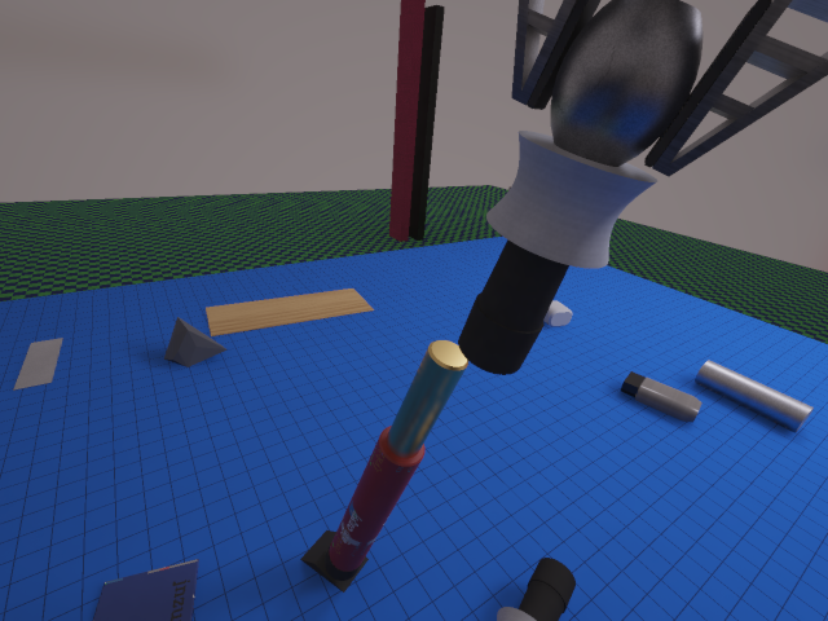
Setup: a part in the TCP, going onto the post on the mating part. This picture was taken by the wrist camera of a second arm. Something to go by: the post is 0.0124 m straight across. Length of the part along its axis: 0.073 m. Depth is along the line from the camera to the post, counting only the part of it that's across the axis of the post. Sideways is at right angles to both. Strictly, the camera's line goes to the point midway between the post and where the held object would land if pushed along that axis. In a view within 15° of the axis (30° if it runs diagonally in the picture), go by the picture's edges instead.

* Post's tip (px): x=449, y=352
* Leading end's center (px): x=489, y=352
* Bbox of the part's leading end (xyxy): [457, 331, 521, 375]
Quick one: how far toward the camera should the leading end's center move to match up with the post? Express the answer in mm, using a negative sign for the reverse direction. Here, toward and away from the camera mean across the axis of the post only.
-4.4
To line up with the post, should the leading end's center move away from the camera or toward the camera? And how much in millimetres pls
Away, 4.4 mm
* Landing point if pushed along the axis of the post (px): x=474, y=377
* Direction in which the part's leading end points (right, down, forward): [-0.26, 0.79, 0.56]
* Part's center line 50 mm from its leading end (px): x=586, y=154
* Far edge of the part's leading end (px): x=496, y=336
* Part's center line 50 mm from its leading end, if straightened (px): x=602, y=160
